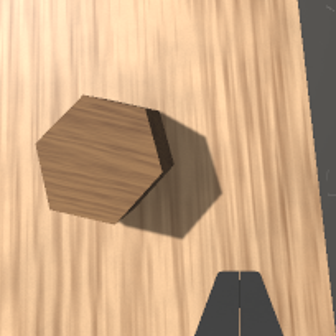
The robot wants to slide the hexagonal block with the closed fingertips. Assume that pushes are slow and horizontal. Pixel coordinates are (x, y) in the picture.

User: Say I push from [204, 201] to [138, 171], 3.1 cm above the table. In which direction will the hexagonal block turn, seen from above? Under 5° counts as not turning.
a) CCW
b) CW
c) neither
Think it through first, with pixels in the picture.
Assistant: In the picture, it goes mostly left.
The center of mass is at [110, 154]. Projected to the push's height, it's at [104, 156].
The push's line passes through the center of mass.
Pushing left, through the center of mass, slides it with almost no turn.
Answer: c
